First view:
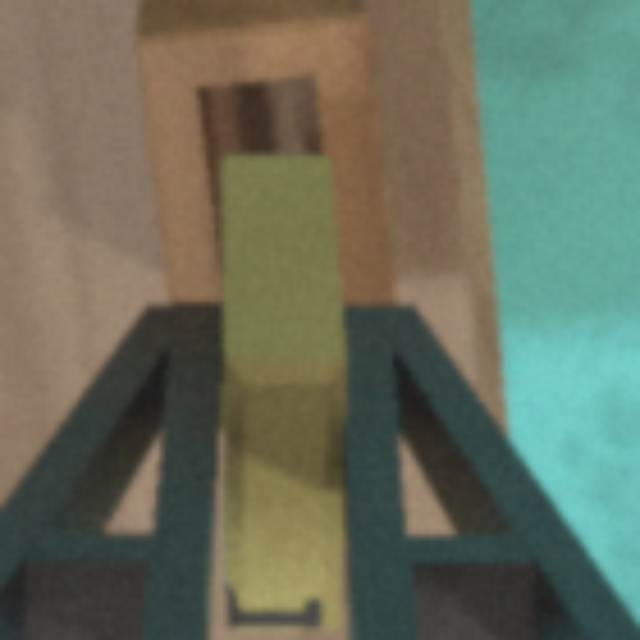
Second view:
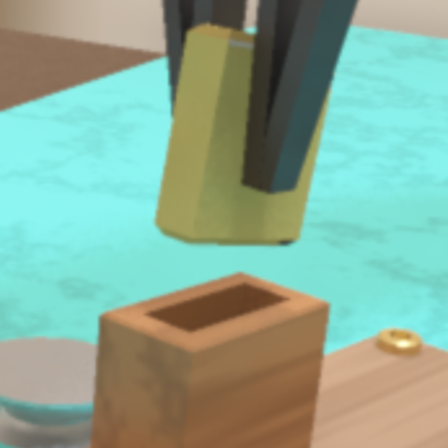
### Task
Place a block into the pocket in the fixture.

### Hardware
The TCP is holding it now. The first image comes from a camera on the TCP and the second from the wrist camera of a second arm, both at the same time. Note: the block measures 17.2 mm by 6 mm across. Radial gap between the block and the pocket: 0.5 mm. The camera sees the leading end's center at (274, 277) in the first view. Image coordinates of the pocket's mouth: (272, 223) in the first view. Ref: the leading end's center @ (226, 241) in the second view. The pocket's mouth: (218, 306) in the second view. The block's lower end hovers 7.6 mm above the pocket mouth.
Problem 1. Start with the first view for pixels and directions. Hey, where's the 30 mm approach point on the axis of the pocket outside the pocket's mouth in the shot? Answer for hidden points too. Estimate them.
(269, 447)
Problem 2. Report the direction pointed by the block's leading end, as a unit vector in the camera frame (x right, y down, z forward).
[-0.03, -0.50, 0.86]
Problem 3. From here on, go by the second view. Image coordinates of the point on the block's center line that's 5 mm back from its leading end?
(235, 196)
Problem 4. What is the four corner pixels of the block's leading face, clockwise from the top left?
(164, 235), (259, 237), (285, 246), (190, 244)
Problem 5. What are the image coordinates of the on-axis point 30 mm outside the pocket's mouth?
(247, 32)
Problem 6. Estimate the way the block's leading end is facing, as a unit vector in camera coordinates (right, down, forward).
[-0.17, 0.93, 0.32]
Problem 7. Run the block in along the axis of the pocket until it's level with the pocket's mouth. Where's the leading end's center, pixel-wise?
(219, 305)
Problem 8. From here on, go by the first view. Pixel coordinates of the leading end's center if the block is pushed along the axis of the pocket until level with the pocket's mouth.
(275, 227)
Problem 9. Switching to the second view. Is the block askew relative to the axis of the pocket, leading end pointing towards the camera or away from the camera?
towards
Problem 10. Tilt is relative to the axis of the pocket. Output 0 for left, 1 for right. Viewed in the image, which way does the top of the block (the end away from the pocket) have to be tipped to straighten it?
0
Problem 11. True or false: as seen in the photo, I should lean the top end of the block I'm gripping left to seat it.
True
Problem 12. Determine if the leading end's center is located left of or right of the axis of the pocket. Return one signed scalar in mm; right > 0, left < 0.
0.1
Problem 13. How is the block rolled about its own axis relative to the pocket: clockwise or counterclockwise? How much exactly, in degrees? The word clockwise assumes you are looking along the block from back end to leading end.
7° clockwise
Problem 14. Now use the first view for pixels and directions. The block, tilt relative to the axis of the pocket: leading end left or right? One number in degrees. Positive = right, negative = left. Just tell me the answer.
-2
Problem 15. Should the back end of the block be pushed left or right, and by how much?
Left, 2°
